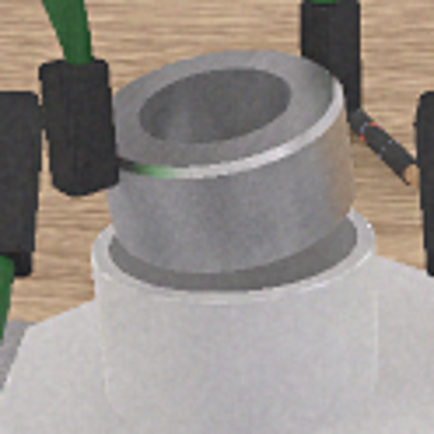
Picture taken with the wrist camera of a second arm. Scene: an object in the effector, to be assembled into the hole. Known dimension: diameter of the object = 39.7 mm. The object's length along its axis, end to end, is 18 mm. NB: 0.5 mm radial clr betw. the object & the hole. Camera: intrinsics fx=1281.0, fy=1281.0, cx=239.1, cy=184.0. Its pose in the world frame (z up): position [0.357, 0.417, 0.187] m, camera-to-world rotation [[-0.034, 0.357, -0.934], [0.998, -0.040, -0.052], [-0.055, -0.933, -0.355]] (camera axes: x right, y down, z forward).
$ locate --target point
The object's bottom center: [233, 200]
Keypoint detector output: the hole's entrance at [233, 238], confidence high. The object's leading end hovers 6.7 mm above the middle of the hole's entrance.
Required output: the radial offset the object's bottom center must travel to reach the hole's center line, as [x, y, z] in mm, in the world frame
[0.0, -0.4, 0.0]
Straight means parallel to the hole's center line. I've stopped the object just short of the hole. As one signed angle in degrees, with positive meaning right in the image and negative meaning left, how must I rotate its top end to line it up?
6°
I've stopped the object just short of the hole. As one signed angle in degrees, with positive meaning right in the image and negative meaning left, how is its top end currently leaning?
-6°
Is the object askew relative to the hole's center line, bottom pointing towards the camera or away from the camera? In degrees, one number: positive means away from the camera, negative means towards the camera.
10
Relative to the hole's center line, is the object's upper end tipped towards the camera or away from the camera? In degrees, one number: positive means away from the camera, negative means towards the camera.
-10
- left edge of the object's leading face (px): [113, 219]
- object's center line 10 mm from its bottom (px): [223, 147]
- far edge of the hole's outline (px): [230, 193]
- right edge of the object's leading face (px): [354, 181]
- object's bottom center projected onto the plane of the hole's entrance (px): [235, 238]
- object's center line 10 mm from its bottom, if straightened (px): [229, 141]
